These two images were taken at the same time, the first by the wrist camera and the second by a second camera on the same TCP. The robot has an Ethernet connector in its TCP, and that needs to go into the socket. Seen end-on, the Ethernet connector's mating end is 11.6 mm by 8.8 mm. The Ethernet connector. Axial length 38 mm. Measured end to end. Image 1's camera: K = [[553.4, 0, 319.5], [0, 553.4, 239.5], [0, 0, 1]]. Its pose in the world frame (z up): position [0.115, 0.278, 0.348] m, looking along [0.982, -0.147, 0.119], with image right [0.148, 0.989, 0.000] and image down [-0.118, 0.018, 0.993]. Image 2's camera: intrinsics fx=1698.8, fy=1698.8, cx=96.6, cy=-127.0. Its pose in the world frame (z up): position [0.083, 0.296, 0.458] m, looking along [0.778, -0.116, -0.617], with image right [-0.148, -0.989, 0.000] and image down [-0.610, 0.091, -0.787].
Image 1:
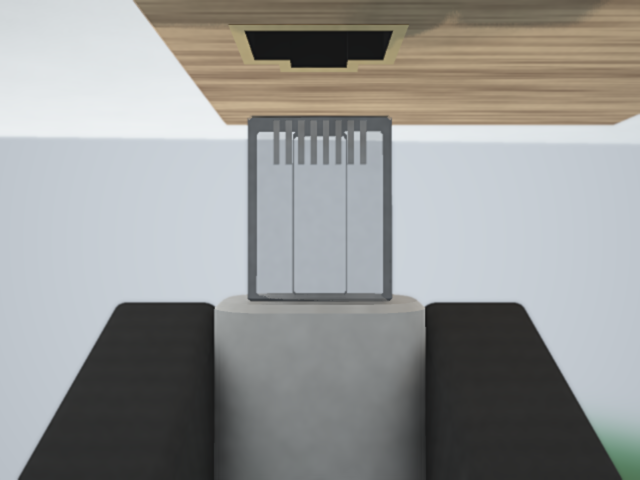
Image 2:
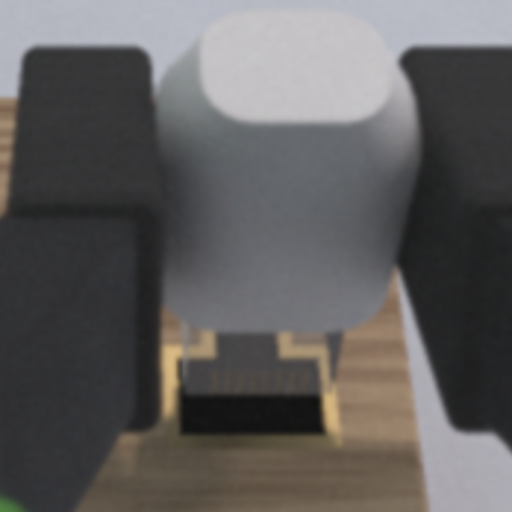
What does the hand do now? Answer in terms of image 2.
It's lined up and straight, so slide it straight in.
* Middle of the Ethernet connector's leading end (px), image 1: [319, 124]
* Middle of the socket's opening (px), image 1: [318, 45]
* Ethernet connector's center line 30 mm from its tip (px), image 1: [320, 474]
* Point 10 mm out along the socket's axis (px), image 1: [318, 160]
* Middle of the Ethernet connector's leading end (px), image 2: [254, 356]
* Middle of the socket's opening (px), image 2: [250, 395]
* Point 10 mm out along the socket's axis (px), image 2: [258, 335]
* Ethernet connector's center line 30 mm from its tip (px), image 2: [284, 138]
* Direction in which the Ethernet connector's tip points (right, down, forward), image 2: [0.00, 0.69, 0.72]
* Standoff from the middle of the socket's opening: 6.8 mm
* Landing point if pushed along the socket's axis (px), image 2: [249, 397]
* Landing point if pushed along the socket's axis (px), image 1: [319, 45]
